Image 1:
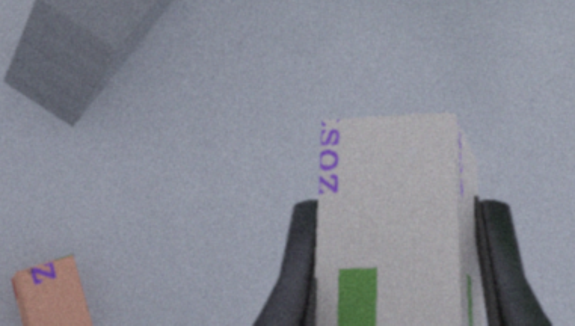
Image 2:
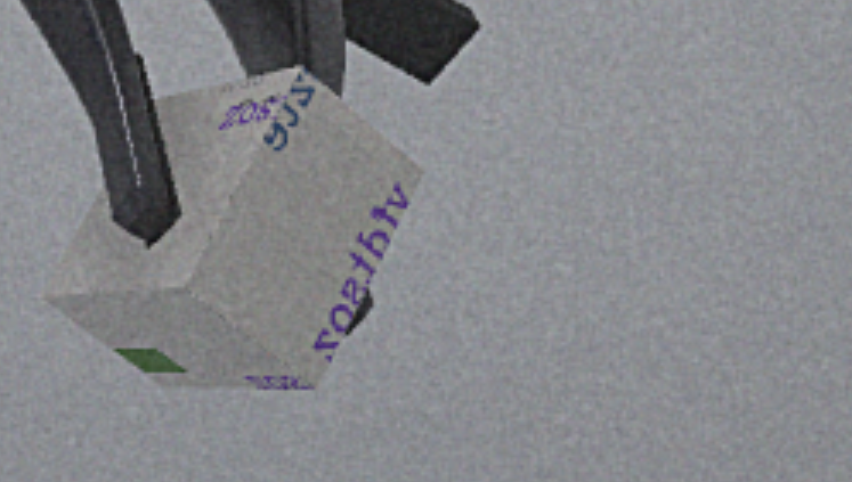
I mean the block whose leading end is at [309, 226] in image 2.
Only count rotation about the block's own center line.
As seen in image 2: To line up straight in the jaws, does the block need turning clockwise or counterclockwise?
counterclockwise

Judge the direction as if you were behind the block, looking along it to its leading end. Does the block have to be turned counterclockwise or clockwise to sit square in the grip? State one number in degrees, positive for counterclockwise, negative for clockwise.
-11
